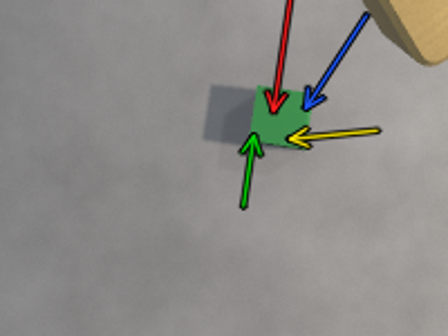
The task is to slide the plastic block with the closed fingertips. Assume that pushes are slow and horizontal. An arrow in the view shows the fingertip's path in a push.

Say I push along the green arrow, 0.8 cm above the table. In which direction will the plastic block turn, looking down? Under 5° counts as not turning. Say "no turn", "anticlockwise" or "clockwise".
clockwise
